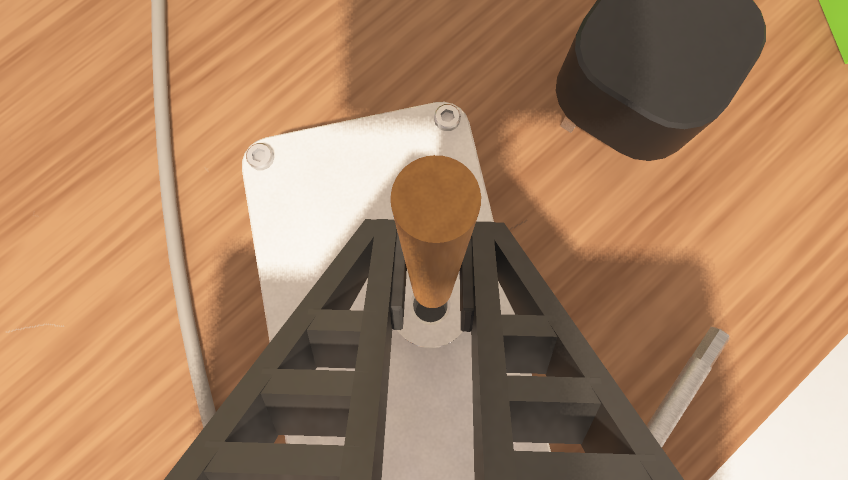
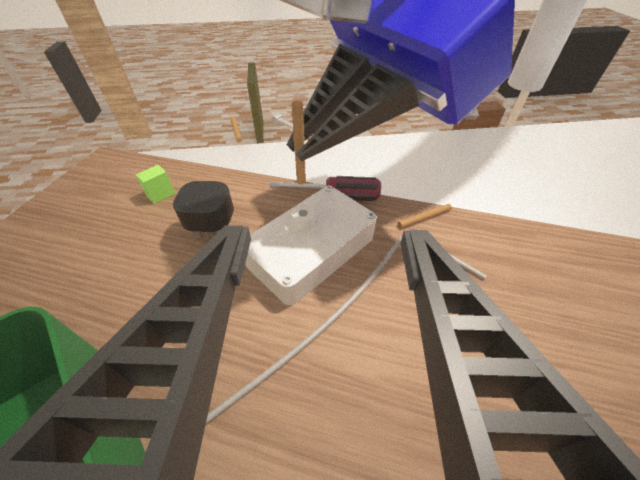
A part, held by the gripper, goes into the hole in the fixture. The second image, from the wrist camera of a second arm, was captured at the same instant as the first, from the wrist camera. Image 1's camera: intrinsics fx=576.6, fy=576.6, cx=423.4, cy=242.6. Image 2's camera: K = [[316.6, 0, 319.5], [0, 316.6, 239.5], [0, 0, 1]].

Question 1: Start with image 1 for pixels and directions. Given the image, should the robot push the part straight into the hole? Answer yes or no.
Yes. It's lined up and straight, so push it straight in.
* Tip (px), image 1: (432, 288)
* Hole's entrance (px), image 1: (430, 304)
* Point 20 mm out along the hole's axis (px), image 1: (430, 295)
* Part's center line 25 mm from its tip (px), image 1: (433, 266)
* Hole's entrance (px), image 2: (303, 212)
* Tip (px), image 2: (301, 181)
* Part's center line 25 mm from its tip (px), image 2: (299, 151)
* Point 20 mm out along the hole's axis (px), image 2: (302, 193)
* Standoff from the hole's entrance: 31 mm
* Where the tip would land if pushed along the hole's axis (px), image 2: (303, 212)
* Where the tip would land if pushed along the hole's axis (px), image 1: (432, 304)
